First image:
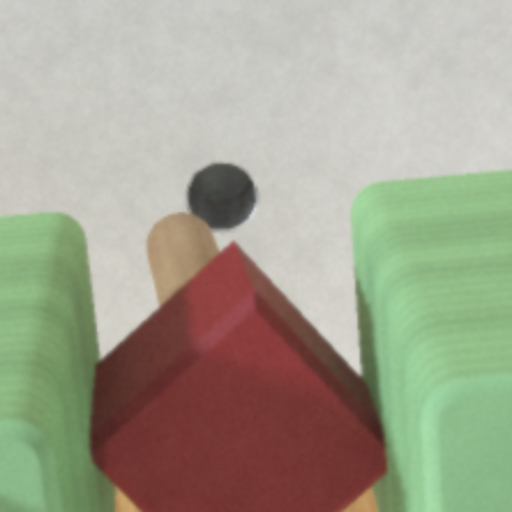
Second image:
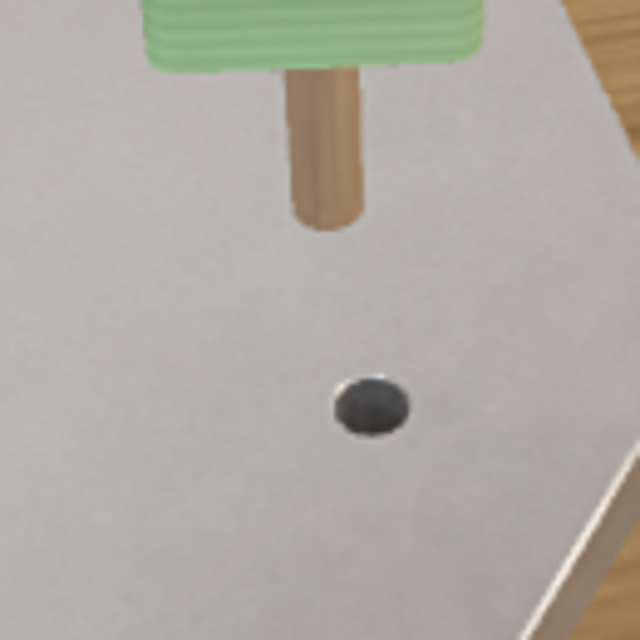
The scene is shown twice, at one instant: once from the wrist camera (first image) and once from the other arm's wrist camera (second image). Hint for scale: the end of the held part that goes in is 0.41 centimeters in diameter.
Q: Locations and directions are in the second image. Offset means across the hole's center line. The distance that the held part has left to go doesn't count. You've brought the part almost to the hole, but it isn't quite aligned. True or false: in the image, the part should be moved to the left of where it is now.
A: False

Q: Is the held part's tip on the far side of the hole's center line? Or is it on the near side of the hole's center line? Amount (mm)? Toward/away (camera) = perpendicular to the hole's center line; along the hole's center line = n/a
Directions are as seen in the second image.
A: near side, 3 mm

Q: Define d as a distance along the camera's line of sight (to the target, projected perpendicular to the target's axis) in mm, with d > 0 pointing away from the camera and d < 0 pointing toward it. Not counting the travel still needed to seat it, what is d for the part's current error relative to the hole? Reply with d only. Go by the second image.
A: -3

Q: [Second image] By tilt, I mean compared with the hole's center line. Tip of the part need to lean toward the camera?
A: No
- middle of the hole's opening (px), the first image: (222, 197)
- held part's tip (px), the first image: (180, 245)
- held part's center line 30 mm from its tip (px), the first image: (230, 406)
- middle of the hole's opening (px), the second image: (371, 405)
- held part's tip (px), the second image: (328, 209)
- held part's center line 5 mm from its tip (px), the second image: (325, 140)
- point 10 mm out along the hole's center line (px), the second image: (370, 299)
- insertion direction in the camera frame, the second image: [0.03, 0.47, 0.88]
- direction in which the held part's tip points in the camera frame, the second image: [0.05, 0.53, 0.85]
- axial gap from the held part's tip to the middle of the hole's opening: 21 mm
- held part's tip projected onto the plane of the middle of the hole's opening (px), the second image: (334, 443)
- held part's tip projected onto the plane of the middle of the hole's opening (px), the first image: (176, 166)

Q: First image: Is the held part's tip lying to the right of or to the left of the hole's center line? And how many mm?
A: left, 3 mm

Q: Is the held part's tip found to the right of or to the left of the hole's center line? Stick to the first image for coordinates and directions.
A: left

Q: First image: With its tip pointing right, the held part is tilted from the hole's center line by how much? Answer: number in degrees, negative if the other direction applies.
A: -4
